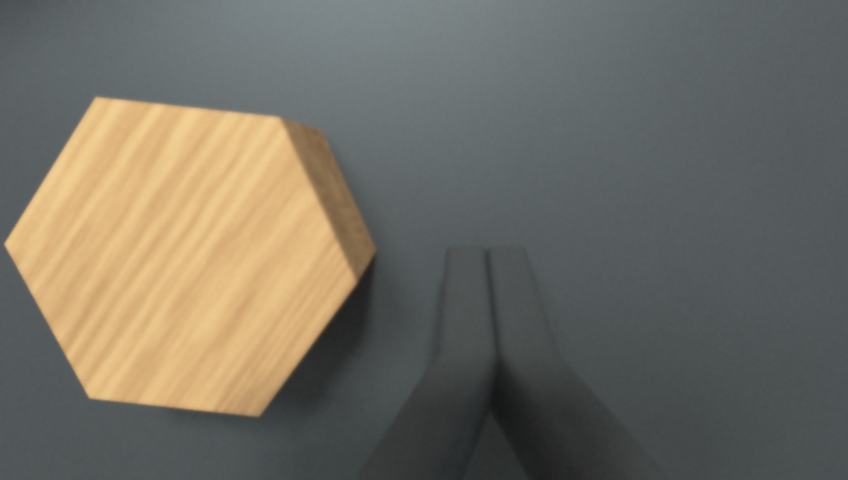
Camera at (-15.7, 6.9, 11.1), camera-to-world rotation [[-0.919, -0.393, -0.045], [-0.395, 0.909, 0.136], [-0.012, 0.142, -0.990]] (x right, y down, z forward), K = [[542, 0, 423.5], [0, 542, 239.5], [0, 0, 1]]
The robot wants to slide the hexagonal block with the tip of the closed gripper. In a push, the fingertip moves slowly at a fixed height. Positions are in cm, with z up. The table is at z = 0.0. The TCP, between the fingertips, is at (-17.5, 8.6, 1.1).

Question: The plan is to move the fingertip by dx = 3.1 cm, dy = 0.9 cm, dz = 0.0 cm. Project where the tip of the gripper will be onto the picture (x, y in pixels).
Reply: (313, 258)

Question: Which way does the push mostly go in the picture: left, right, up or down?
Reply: left

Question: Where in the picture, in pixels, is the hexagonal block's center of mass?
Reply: (219, 247)

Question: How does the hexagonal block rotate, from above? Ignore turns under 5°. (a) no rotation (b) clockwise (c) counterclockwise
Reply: a

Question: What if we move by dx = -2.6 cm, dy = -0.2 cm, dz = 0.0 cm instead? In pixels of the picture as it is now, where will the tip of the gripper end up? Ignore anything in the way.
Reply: (613, 324)
